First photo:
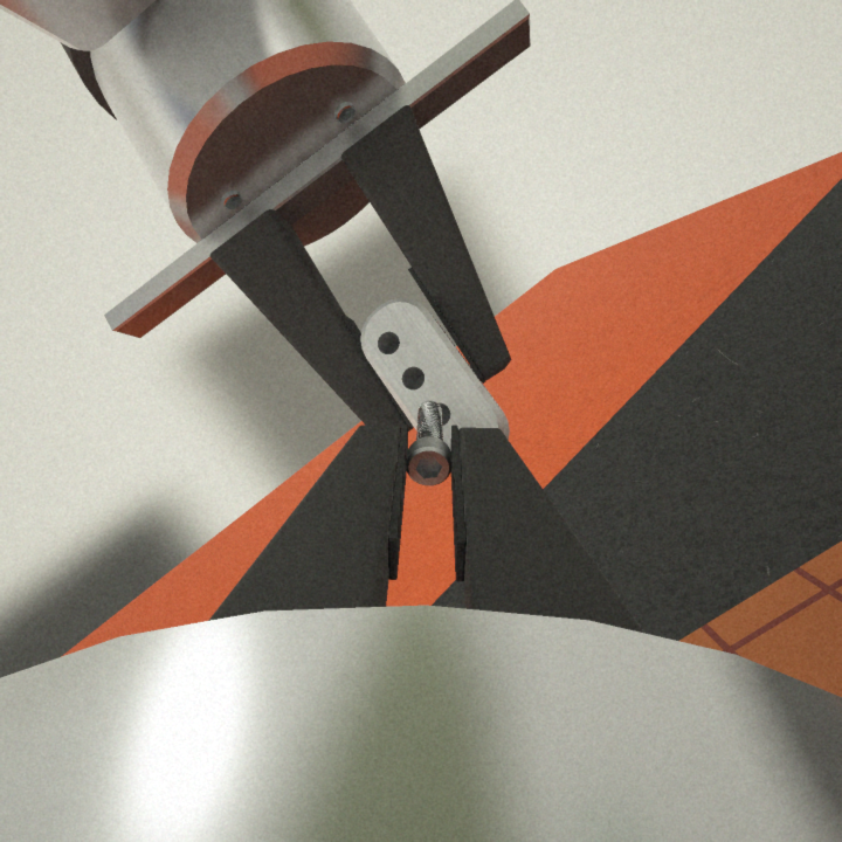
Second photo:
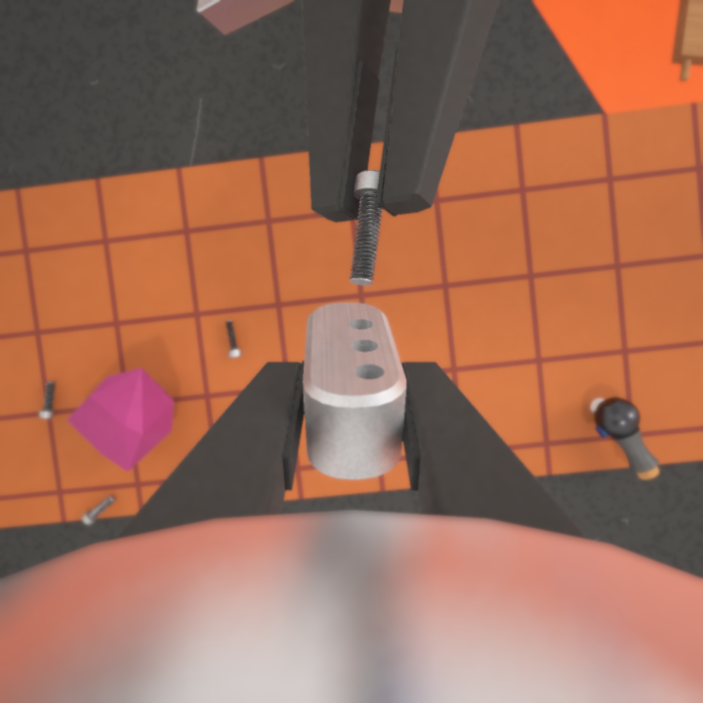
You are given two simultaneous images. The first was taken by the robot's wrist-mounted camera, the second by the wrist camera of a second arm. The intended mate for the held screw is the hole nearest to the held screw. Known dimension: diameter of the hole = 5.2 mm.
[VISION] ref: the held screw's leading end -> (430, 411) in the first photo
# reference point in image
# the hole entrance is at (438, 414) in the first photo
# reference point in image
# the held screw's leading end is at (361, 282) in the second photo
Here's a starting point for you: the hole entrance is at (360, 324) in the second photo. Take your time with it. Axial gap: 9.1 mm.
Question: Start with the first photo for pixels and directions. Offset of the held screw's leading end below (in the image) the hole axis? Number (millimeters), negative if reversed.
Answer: 0.0

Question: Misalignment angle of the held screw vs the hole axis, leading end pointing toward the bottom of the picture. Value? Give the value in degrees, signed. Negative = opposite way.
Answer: -31.0

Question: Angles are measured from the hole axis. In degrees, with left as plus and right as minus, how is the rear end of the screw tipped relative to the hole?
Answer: -9.7°
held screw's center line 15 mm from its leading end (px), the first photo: (429, 447)
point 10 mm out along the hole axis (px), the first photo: (429, 410)
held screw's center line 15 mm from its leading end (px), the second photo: (370, 210)
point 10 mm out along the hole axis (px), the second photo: (361, 278)
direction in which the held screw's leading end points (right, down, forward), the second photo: [-0.13, 0.99, -0.08]
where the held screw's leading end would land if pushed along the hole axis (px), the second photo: (360, 324)
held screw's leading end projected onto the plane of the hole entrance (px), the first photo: (438, 414)

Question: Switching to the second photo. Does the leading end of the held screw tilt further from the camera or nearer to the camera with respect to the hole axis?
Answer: nearer
